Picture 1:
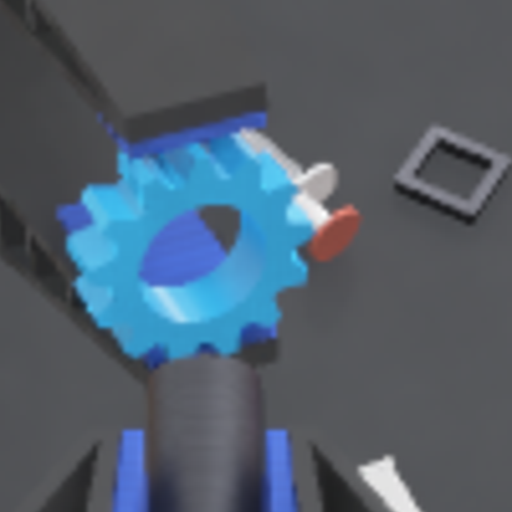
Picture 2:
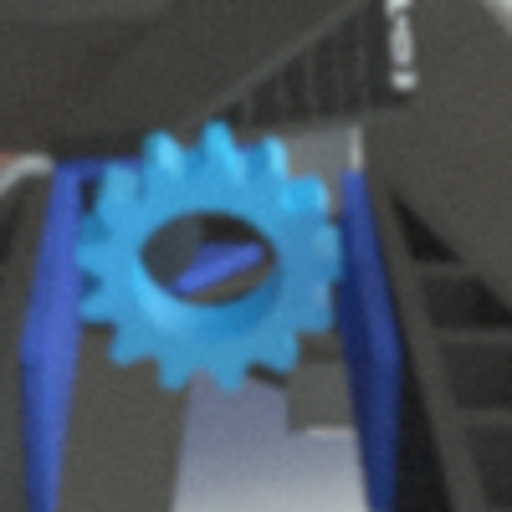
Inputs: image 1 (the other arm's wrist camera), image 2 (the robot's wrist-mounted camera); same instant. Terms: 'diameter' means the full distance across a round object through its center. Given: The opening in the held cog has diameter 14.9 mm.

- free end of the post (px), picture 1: [204, 385]
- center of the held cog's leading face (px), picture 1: [203, 264]
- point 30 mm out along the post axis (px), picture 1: [204, 162]
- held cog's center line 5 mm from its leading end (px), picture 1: [187, 241]
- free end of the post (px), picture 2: [149, 235]
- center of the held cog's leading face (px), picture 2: [208, 243]
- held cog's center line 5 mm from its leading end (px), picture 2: [208, 265]
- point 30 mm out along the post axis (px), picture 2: [248, 254]
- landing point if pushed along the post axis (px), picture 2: [163, 235]
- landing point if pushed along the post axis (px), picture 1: [203, 377]
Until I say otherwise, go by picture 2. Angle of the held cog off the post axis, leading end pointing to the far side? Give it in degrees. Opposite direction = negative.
15
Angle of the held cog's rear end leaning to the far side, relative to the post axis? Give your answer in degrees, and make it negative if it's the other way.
-15
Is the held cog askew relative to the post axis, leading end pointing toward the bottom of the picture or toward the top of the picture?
up
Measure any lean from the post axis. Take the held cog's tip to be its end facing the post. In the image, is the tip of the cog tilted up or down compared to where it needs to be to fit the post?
up
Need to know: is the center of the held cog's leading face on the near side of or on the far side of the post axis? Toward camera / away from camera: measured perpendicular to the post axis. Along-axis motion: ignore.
far side
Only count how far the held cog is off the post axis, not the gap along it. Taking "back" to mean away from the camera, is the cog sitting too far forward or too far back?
too far back
